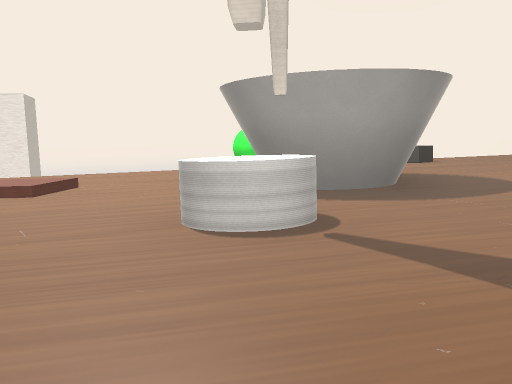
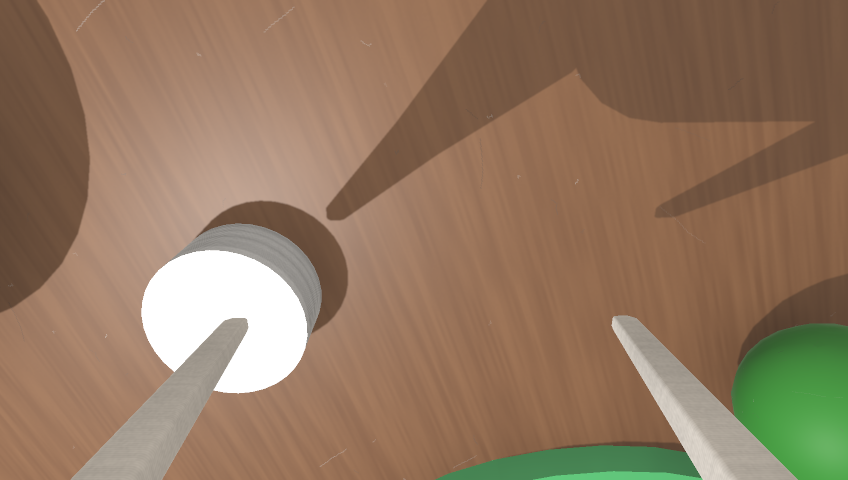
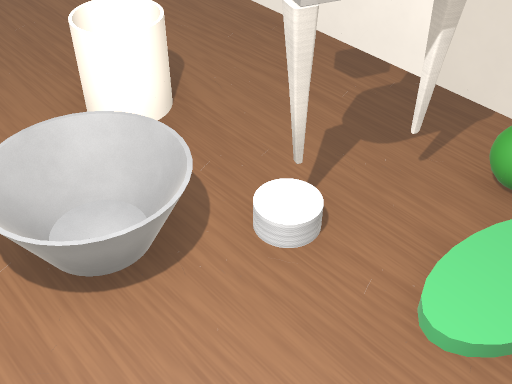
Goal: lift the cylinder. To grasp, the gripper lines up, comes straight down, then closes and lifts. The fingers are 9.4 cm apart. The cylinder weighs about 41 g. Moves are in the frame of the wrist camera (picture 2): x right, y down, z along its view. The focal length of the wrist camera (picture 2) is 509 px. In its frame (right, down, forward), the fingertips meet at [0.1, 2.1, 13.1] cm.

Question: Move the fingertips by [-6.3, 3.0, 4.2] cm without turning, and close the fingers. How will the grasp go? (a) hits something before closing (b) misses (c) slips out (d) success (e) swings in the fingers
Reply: b
